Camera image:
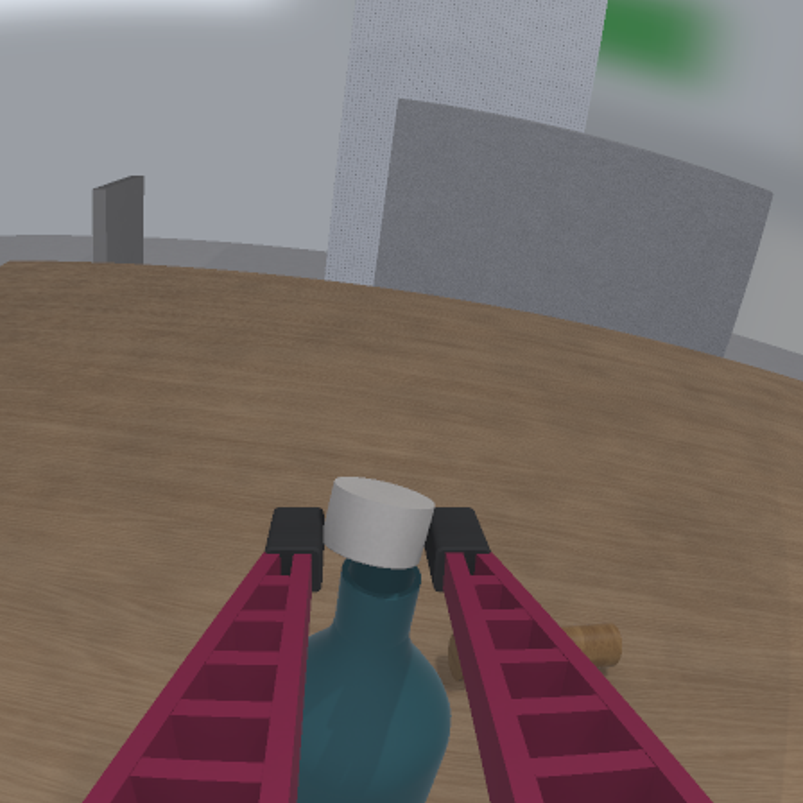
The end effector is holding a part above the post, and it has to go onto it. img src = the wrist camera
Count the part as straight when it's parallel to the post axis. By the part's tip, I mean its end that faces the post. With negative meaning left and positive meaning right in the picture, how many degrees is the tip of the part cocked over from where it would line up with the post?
-4°
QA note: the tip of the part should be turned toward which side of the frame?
Right
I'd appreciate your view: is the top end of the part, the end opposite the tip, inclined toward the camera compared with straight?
No
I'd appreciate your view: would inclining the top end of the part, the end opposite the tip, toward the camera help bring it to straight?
Yes
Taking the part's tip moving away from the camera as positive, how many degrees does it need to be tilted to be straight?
21°
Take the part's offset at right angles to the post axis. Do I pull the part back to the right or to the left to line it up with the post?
right
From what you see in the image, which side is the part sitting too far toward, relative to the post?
The left
